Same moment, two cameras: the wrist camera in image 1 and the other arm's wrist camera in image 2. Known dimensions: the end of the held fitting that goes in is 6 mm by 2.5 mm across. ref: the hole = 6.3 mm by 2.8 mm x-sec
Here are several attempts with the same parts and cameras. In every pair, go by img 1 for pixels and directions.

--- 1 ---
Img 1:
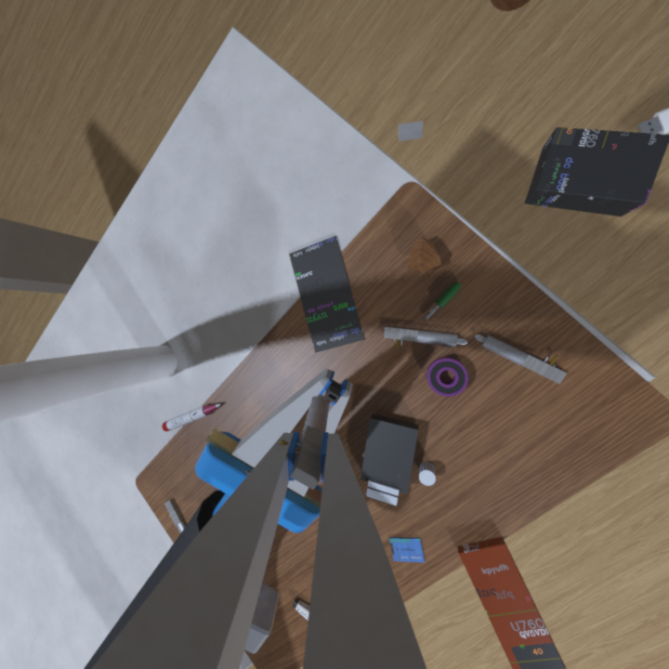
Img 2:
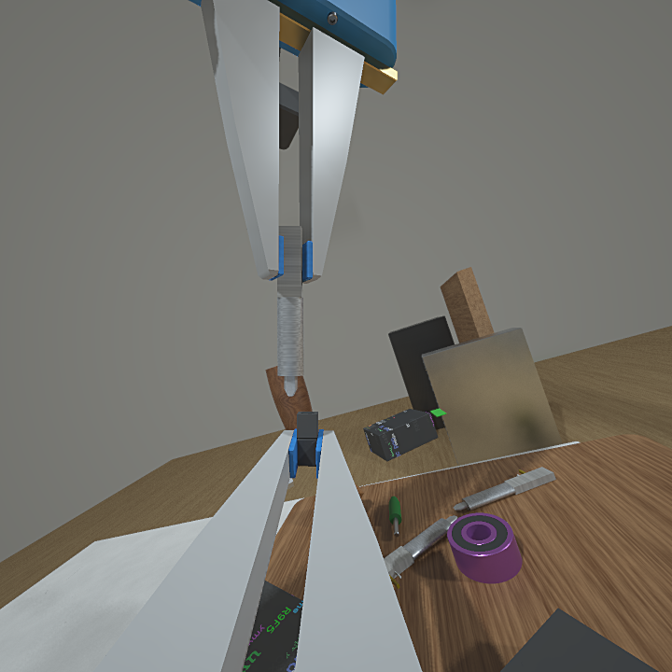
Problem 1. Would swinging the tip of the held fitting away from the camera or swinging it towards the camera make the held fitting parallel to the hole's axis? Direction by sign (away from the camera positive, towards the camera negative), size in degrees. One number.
1
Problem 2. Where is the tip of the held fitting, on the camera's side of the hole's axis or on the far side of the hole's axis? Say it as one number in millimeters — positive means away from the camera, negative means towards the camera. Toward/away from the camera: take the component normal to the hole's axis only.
-3.4
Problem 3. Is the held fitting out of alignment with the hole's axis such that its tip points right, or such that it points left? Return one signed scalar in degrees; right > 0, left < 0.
0

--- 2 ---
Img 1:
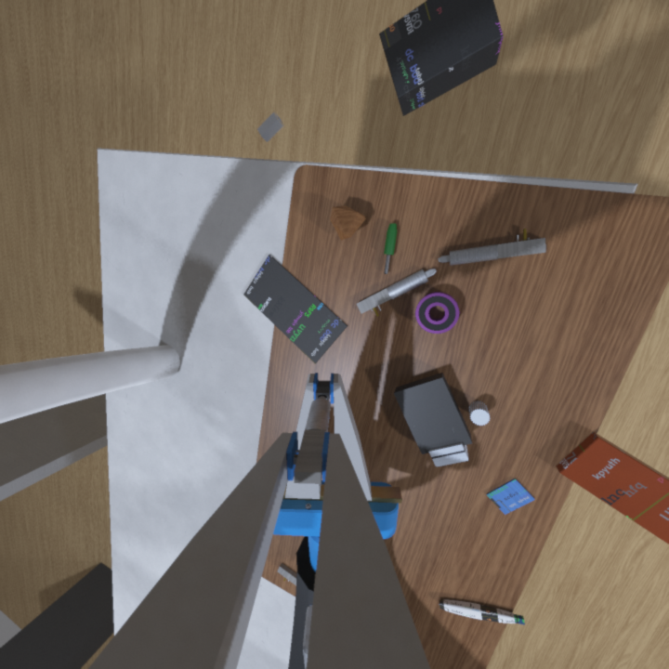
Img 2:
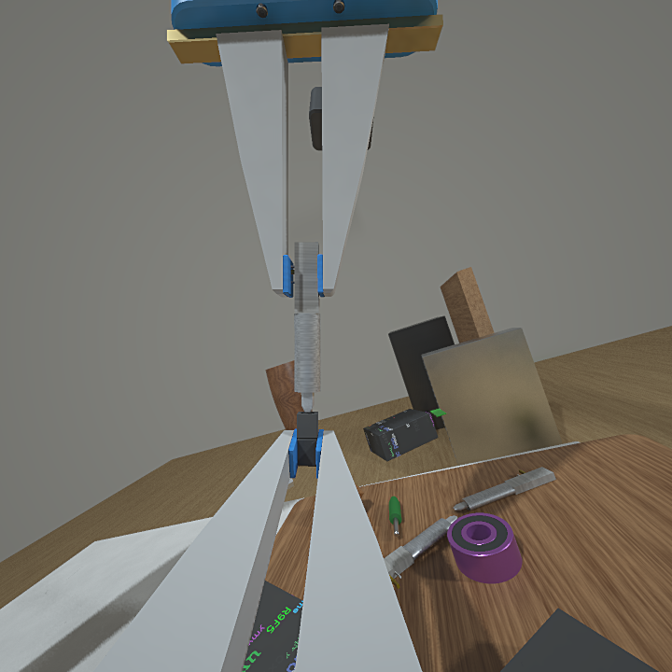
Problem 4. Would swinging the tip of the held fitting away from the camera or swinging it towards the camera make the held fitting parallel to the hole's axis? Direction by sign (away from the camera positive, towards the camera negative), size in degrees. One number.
0
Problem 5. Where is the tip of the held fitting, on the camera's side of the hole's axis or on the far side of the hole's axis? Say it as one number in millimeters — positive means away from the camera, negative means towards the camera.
0.0
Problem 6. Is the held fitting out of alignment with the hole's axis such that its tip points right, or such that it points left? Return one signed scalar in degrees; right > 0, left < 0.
0
